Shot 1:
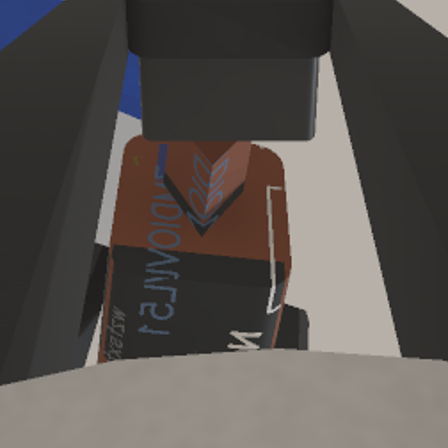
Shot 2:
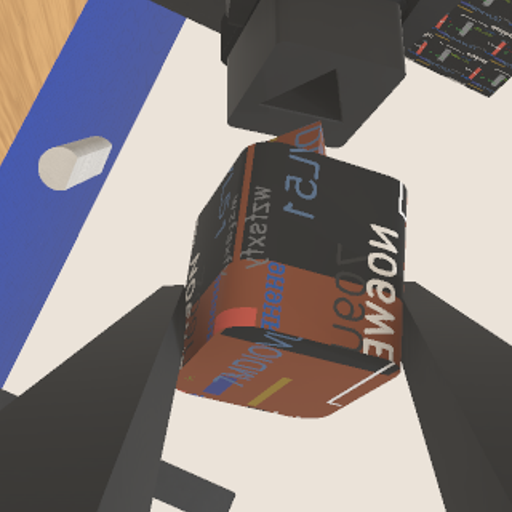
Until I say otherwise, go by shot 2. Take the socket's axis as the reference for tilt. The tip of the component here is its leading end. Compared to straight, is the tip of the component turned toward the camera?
No
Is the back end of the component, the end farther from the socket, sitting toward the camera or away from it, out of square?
Toward the camera
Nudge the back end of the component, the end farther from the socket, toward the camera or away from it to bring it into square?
Away from it
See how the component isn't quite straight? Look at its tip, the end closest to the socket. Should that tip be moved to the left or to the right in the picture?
Left
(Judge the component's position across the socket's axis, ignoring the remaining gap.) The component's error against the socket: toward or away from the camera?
Toward
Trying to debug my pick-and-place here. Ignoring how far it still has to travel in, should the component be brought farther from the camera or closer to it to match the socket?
Farther
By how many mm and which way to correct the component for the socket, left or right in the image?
2 mm right
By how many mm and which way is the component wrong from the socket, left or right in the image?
2 mm left
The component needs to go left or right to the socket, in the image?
Right
